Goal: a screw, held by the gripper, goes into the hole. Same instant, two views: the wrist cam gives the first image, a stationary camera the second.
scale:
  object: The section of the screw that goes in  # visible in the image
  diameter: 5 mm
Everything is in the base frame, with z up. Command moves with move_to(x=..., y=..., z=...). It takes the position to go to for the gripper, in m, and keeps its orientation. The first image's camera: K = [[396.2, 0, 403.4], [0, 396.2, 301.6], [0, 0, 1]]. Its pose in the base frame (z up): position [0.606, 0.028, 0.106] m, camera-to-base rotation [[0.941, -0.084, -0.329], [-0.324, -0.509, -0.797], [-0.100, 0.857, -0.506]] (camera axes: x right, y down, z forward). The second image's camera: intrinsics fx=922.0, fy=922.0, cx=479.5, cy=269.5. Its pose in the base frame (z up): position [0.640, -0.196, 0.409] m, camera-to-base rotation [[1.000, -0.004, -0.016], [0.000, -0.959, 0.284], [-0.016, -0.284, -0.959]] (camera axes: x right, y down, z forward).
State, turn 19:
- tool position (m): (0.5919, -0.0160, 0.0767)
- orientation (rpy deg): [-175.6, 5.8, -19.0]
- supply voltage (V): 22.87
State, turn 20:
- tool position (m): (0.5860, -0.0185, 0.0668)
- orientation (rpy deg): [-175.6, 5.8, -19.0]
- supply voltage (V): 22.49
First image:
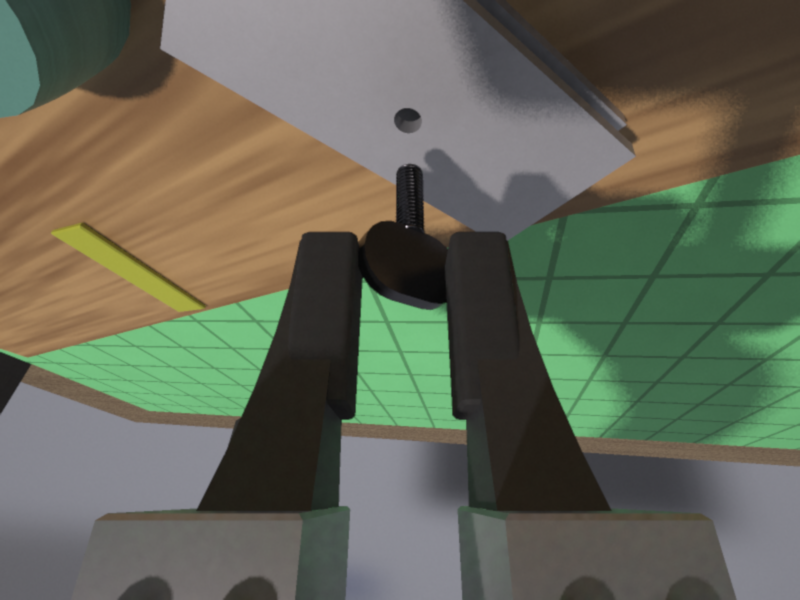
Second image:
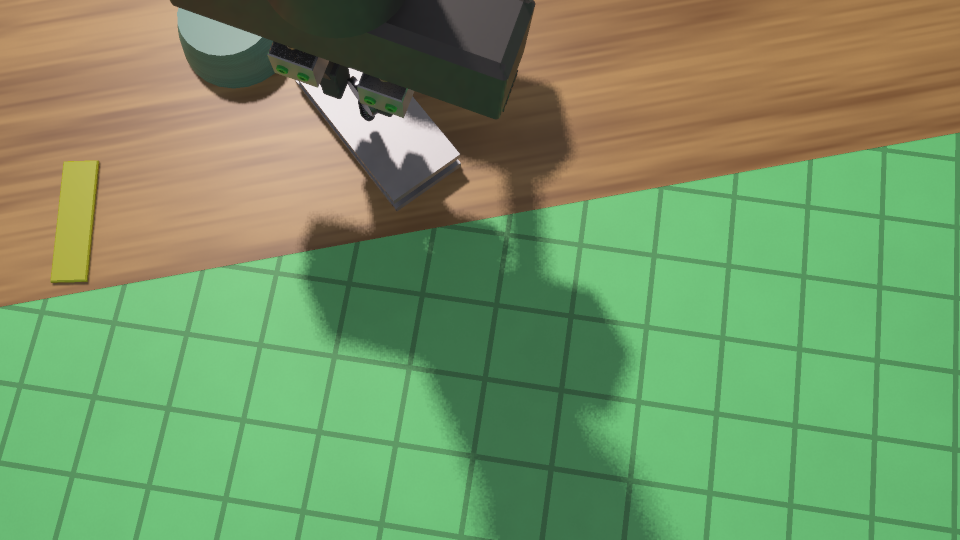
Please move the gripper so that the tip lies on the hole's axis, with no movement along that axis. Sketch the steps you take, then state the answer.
Now at (0.5860, -0.0185, 0.0668)
Move by (-0.0001, 0.0037, 0.0000)
x: 0.5860 - 0.0001 = 0.5859
y: -0.0185 + 0.0037 = -0.0148
z: 0.0668 + 0.0000 = 0.0668
Final answer: move_to(x=0.5859, y=-0.0148, z=0.0668)

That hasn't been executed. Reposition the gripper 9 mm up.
move_to(x=0.5860, y=-0.0185, z=0.0758)

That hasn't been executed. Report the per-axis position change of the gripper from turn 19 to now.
(-0.0059, -0.0025, -0.0099)
